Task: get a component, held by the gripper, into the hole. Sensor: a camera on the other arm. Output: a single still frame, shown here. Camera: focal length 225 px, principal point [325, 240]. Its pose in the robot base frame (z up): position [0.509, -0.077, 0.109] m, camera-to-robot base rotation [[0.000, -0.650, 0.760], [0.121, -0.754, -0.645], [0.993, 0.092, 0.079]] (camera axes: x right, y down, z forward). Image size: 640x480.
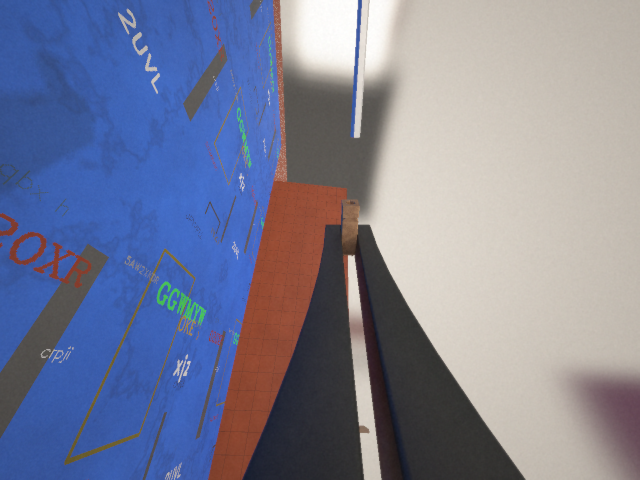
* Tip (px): [355, 137]
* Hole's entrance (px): [350, 202]
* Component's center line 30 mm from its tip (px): [362, 18]
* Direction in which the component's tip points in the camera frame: [0.00, 0.85, 0.52]
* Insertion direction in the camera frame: [0.00, 0.85, 0.52]
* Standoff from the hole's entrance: 23.3 mm
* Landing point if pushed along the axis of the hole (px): [351, 201]

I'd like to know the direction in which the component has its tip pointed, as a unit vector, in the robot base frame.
[-0.16, -0.98, 0.12]

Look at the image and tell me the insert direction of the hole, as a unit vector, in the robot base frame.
[-0.16, -0.98, 0.12]

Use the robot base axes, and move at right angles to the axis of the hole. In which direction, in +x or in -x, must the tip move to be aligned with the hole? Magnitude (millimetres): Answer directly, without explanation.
-x, 1.3 mm

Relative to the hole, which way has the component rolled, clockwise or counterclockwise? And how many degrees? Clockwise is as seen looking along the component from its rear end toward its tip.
Can't tell exactly from this view: probably between 38° clockwise and 10° counterclockwise. A closer look or another angle would help.

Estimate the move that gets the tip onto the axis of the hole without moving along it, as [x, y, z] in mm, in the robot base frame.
[-1.3, 0.2, -0.4]

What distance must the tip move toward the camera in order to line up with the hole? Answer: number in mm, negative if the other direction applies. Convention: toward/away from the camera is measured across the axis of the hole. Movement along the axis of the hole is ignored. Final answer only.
+1.3

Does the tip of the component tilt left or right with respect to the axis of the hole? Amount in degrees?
0°
